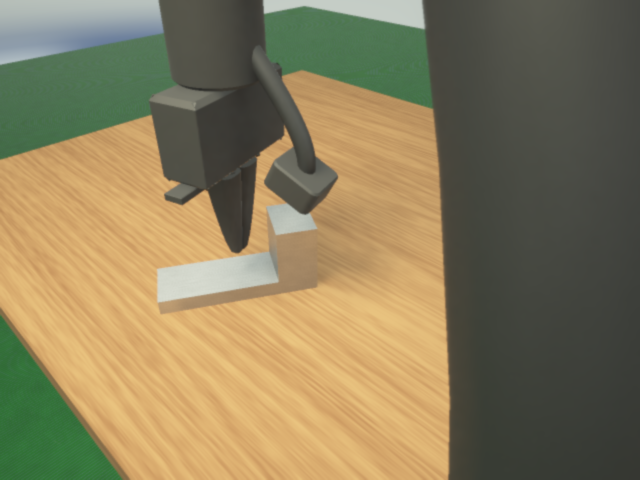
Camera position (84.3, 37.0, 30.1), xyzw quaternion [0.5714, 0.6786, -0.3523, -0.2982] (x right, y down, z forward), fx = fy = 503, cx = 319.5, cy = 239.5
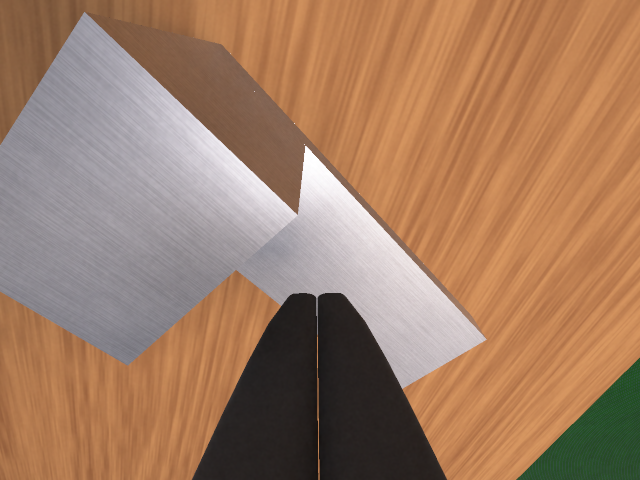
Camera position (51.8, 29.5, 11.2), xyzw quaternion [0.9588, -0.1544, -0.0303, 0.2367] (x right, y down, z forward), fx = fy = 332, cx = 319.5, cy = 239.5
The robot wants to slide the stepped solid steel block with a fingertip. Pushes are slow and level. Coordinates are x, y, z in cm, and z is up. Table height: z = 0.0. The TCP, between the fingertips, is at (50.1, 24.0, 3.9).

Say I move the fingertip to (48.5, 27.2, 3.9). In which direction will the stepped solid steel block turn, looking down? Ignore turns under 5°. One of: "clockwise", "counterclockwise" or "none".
none

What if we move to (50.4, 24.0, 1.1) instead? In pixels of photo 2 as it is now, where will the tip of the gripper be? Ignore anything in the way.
(325, 249)

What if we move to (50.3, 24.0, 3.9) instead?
(326, 301)

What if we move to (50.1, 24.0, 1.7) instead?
(316, 261)

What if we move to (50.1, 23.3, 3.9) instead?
(324, 322)
